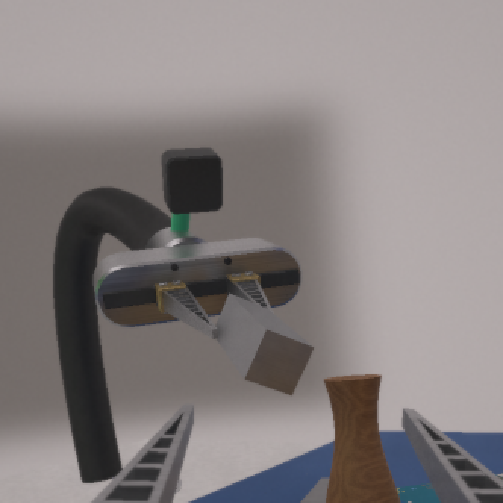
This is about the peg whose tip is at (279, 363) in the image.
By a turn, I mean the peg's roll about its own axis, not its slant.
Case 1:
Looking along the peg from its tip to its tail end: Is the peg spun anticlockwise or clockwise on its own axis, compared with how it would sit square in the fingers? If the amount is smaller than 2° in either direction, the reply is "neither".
Clockwise
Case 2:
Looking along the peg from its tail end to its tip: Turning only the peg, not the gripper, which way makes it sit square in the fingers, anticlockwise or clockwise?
Clockwise
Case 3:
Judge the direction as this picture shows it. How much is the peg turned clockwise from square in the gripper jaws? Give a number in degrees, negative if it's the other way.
28
